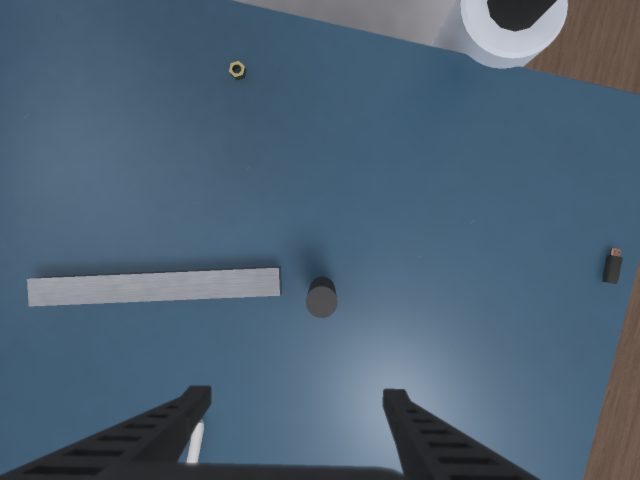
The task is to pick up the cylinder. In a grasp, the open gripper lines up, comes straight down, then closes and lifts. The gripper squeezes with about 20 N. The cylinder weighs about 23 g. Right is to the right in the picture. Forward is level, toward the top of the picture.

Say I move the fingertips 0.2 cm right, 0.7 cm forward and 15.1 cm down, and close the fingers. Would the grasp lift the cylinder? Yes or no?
Yes

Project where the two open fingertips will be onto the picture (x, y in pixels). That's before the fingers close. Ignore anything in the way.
(276, 298) and (353, 299)

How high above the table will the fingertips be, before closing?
2.6 cm
